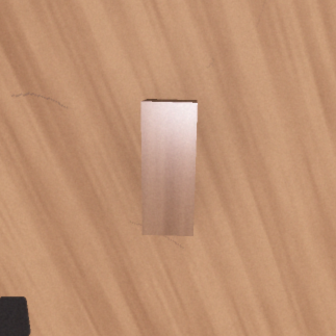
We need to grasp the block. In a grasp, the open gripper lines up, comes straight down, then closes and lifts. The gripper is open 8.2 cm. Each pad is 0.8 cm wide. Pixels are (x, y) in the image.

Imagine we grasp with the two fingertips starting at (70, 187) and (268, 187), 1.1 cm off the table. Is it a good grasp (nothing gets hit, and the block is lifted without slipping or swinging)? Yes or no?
Yes
